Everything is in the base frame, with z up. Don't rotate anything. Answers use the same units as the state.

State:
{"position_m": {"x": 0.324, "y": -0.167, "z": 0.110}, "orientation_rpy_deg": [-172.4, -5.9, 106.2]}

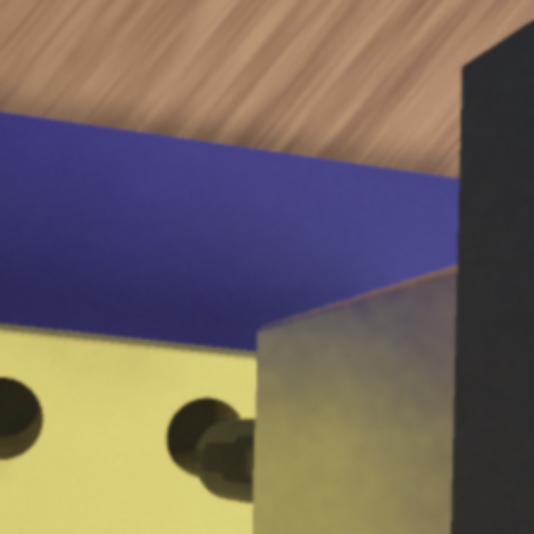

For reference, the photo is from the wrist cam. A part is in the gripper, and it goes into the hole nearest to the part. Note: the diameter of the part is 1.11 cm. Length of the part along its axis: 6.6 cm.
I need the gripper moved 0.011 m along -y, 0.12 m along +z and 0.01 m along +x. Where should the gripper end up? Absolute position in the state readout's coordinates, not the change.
{"x": 0.334, "y": -0.178, "z": 0.230}
